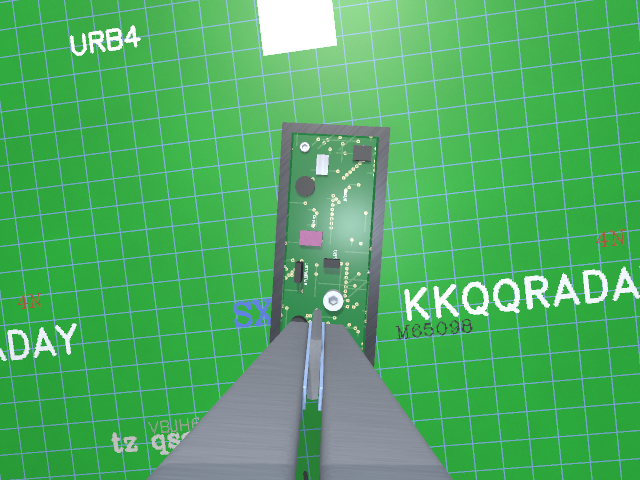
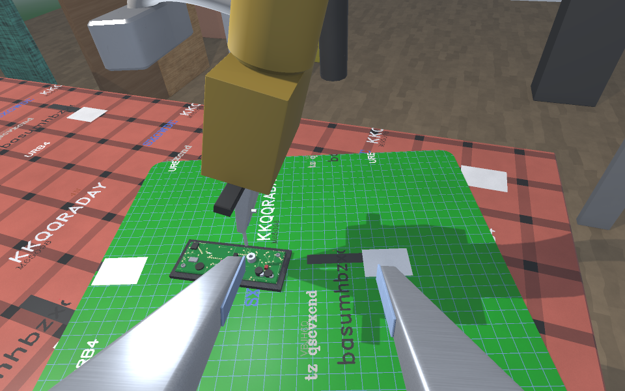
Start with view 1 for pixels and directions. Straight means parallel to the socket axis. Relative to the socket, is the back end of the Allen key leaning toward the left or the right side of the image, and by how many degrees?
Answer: Toward the right side, 3.4 degrees

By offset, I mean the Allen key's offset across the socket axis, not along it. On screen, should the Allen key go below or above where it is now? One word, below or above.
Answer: above

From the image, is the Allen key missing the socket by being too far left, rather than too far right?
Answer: Yes
